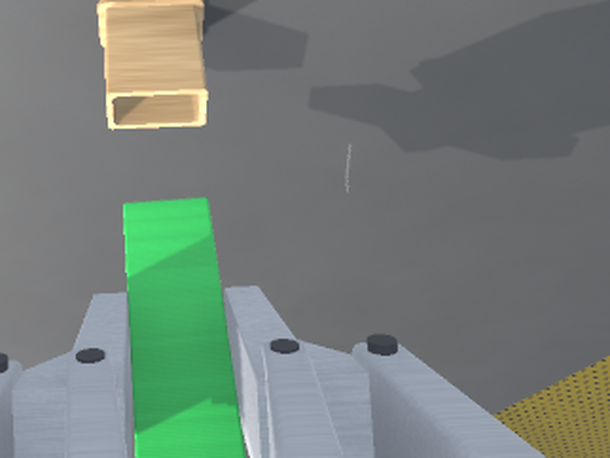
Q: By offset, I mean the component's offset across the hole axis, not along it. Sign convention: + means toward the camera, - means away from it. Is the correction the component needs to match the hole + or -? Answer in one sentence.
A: The correction is +.
